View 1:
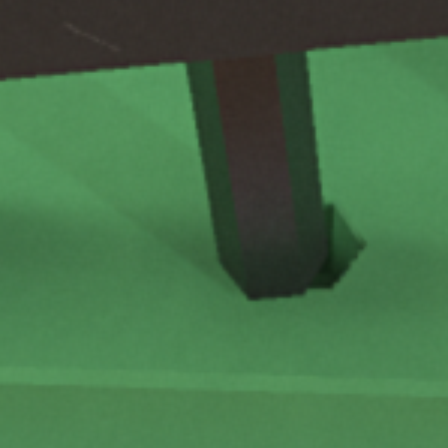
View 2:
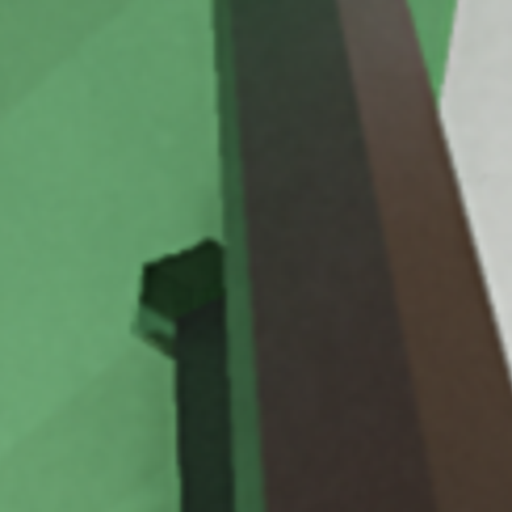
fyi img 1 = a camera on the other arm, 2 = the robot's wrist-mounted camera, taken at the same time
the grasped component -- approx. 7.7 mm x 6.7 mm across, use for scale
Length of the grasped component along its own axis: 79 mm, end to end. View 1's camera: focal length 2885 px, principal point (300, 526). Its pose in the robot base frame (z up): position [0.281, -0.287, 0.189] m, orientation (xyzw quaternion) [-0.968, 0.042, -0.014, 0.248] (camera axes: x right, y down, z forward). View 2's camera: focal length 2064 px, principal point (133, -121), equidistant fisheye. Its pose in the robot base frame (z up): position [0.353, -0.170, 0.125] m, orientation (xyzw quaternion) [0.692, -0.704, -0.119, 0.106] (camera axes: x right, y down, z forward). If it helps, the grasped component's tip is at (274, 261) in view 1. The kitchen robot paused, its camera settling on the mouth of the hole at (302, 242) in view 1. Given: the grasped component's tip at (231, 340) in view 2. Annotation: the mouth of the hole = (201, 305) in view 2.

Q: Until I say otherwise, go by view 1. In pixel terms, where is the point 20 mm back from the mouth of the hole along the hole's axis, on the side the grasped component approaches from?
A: (304, 66)

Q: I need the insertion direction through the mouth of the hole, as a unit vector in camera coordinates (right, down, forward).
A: [-0.01, 0.48, 0.88]

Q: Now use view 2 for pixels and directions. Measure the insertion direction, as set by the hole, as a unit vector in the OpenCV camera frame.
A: [0.02, -0.31, 0.95]

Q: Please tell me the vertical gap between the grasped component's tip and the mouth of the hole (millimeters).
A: 0.4 mm

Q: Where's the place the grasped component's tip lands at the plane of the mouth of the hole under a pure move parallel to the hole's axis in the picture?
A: (231, 337)

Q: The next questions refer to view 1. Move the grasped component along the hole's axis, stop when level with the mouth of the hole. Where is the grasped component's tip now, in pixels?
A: (274, 264)

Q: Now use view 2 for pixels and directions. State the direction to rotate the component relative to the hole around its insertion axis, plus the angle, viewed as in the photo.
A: clockwise, 6°

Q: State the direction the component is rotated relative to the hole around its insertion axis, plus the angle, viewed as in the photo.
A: counterclockwise, 6°

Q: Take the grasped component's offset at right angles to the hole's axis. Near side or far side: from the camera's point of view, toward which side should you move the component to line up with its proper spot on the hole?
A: Near side

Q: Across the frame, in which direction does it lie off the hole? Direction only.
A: right

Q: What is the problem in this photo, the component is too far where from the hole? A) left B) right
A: B

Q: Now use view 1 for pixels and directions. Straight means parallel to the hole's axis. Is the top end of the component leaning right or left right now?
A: Left
